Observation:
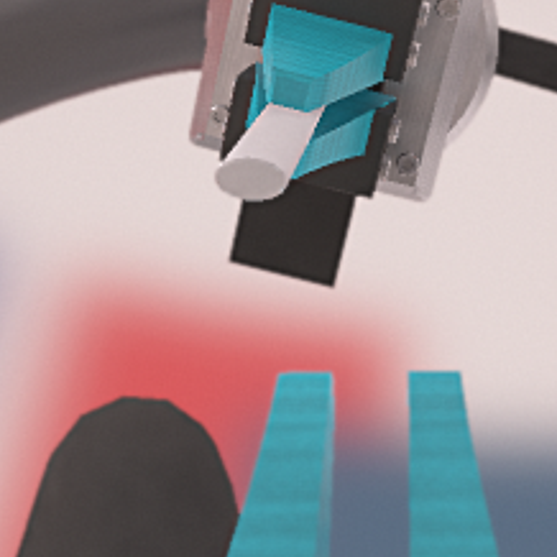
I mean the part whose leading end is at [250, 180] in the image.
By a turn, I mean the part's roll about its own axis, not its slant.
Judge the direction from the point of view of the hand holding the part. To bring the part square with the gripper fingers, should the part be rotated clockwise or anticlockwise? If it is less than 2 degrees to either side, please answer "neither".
Anticlockwise
